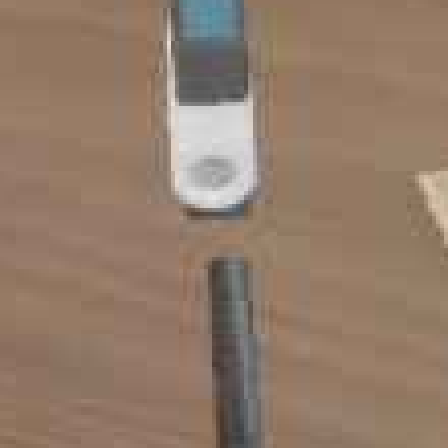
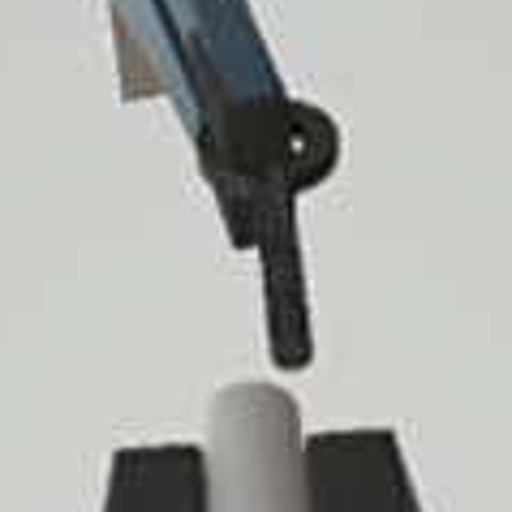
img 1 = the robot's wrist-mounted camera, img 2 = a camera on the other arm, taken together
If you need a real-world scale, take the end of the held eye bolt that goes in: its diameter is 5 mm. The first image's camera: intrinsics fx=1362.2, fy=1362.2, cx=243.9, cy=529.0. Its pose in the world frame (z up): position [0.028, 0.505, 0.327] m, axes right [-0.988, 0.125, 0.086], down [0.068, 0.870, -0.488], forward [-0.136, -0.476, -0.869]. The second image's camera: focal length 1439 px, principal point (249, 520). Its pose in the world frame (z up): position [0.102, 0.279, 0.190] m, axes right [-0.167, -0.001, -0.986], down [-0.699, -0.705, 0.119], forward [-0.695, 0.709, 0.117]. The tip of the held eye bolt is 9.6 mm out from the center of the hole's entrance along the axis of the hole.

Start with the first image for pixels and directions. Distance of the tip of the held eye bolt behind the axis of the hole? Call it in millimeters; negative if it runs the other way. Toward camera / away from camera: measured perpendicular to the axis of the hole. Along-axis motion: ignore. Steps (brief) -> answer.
The first image: tip at (227, 265), hole at (213, 177)
The second image: tip at (292, 357), hole at (251, 416)
Let g be the gap along the axis, d the offset away from the first image's camera, and s the offset to the right in the first image
s ≈ 1.2 mm
In the first image it looks 10.2 mm out along the axis: 0.7 g + 0.72 d = 10.2
In the second image it looks 4.9 mm across the axis (right is positive): 1.0 d + 0.01 s = 4.9
Solving: g = 9.5 mm, d = 4.9 mm
So: +4.9
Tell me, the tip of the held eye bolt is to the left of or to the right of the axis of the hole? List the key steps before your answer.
Tip at (227, 265), hole at (213, 177)
Gap along the axis ≈ 9.6 mm
Pushed straight in, it lands at (224, 206)
Its miss has a component of 9.7 px to the right
Scale that way ≈ 8.29 px/mm
Offset = 9.7 / 8.29 = 1.2 mm
So: right
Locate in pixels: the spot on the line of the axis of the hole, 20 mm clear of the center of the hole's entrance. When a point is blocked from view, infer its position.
(219, 306)
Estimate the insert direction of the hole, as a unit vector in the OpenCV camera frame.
[-0.05, -0.85, 0.52]
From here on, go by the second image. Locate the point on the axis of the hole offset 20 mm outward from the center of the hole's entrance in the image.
(241, 289)
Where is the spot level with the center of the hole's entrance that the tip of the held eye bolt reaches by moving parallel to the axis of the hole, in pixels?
(299, 420)
